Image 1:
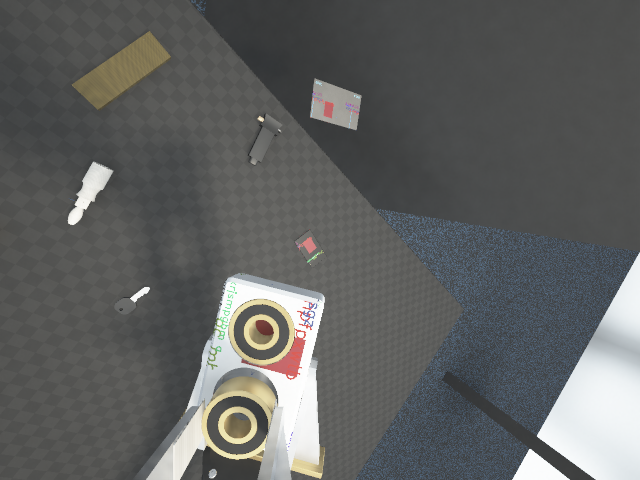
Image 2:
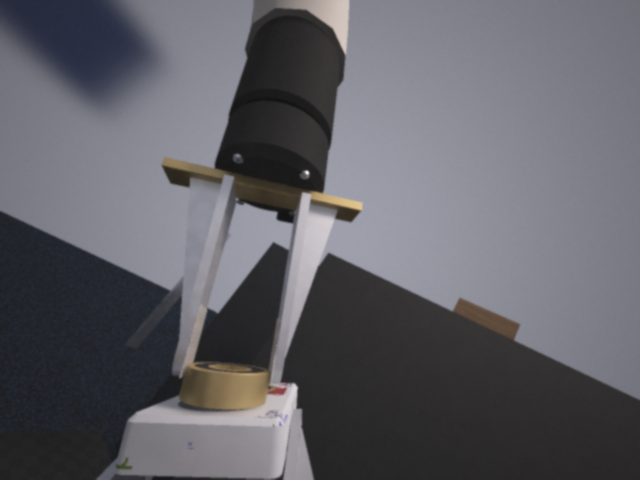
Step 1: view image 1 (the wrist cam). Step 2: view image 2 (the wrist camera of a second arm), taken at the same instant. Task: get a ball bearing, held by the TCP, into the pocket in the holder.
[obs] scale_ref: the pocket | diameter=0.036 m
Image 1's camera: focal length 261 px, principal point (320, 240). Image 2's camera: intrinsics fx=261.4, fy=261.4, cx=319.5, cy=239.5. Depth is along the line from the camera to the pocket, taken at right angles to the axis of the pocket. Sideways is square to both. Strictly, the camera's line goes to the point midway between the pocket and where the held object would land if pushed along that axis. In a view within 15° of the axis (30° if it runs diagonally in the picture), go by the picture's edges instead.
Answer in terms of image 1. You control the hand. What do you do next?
Tilt the ball bearing's rear end 4° to the left, pivoting on its leading end. Move the ball bearing 1 mm to the left and 3 mm nearer to the camera. Then guide it straight in.
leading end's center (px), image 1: (244, 408)
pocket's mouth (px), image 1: (245, 400)
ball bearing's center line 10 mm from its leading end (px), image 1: (238, 422)
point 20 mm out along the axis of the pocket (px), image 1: (230, 428)
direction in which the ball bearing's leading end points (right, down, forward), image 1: [-0.01, -0.06, 1.00]
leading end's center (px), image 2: (224, 398)
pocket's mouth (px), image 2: (224, 401)
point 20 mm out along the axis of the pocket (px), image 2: (231, 351)
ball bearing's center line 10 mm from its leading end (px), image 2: (229, 372)
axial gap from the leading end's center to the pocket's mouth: 2 mm
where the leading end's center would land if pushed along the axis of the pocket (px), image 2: (223, 403)
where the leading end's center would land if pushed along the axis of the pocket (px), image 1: (245, 406)

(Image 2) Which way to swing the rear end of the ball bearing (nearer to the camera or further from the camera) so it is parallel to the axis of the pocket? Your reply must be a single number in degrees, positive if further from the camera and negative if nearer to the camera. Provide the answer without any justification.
1
